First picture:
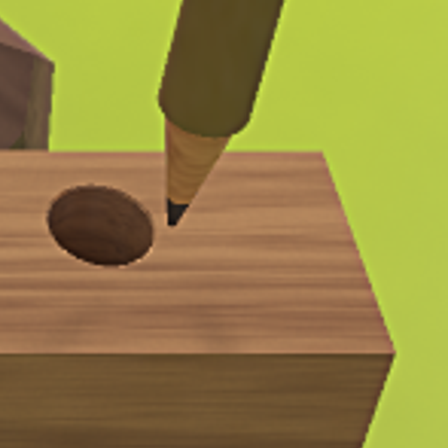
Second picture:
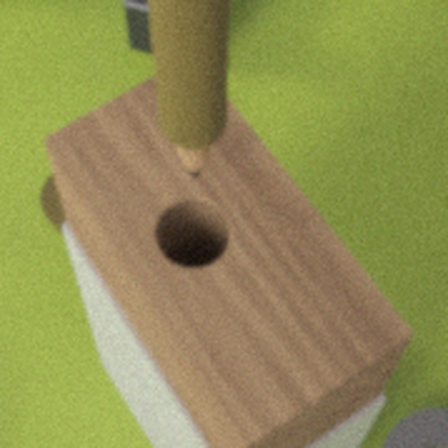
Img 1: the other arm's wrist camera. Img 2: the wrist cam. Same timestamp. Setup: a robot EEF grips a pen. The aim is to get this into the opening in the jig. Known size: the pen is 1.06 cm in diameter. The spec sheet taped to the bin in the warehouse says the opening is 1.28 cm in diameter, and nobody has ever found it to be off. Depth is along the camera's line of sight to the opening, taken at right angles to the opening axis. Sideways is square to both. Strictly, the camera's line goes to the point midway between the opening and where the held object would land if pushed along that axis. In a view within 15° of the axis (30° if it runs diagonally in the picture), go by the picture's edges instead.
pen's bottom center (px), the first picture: [171, 223]
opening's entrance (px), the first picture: [101, 225]
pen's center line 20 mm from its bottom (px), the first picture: [204, 103]
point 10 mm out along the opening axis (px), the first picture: [115, 167]
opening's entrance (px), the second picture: [193, 232]
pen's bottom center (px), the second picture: [195, 175]
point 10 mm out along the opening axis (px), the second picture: [192, 208]
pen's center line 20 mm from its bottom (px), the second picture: [193, 118]
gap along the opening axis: 5.4 mm
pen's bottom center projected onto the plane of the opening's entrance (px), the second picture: [195, 189]
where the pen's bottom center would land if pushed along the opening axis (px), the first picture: [163, 254]
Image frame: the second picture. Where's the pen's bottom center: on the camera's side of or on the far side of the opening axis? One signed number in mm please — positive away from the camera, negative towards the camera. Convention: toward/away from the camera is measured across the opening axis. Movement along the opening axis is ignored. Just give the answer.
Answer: 8.2
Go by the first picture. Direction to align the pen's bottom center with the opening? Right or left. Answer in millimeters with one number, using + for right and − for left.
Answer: -7.9
